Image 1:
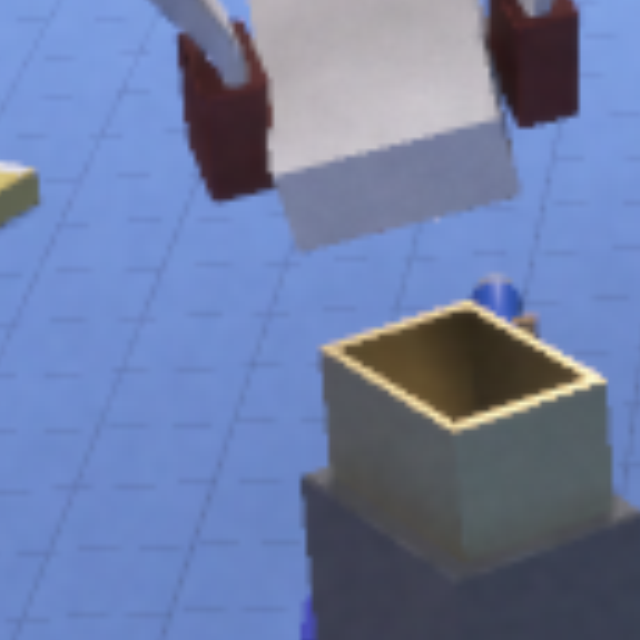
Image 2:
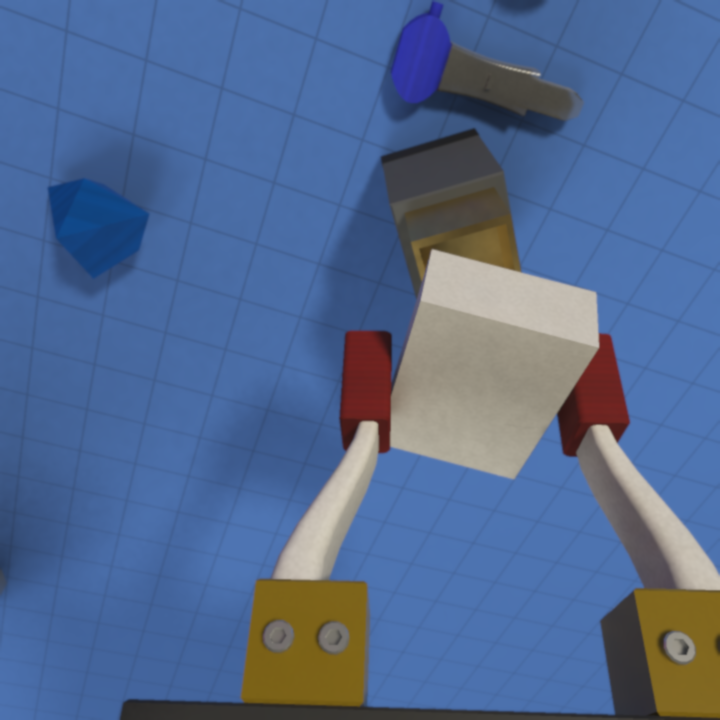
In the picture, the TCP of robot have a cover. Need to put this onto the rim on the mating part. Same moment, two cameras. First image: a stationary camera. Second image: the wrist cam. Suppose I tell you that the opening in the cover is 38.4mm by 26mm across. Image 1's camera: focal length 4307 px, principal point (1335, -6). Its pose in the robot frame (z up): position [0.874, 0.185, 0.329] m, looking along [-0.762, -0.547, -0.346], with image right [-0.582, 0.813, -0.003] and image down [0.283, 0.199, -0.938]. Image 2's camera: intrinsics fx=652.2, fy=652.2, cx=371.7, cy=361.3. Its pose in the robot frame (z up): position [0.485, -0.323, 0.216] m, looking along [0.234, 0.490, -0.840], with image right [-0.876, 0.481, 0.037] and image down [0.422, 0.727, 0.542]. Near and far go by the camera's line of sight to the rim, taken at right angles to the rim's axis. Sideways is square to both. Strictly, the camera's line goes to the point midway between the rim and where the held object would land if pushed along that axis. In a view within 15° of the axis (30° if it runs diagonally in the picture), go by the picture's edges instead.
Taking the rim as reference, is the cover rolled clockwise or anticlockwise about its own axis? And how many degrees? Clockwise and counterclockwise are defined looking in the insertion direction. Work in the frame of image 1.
Clockwise, 27 deg

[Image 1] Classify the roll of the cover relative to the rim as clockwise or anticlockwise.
Clockwise

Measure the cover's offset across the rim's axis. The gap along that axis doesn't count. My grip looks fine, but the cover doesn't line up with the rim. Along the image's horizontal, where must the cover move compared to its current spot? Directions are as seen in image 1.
To the right of it.

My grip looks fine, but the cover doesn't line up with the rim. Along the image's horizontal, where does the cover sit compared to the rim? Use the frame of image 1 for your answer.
To the left of it.

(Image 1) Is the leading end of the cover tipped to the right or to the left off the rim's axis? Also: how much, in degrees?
Right, 10 deg

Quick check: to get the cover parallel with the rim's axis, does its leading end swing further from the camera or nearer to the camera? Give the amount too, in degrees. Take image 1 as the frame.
Nearer, 17 deg

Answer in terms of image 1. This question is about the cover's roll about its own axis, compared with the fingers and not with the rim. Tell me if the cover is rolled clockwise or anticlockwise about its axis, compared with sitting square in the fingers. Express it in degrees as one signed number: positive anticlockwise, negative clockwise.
-11

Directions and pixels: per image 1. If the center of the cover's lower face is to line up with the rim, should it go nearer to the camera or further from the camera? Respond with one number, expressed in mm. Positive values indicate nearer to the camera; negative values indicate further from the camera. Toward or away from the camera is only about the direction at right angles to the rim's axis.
4

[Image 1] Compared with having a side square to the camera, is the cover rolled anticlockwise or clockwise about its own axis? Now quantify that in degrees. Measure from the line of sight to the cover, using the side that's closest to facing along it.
Clockwise, 5 deg
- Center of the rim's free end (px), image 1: (461, 363)
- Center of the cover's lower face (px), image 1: (394, 129)
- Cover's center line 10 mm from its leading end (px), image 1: (377, 75)
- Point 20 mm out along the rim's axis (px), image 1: (450, 234)
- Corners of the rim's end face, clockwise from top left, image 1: (318, 347), (468, 299), (606, 380), (453, 431)
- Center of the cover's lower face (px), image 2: (479, 348)
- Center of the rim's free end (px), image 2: (475, 293)
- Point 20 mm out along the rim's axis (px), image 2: (489, 333)
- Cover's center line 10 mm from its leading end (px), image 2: (475, 384)
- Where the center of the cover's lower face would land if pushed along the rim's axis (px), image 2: (455, 275)
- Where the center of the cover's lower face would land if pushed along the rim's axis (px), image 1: (414, 356)

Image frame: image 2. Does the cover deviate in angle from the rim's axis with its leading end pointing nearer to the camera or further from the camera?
Nearer

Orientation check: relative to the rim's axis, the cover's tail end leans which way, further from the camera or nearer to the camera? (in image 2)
Further

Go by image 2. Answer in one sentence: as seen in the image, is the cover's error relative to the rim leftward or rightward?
Its error is leftward.

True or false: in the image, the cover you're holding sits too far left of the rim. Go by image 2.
True
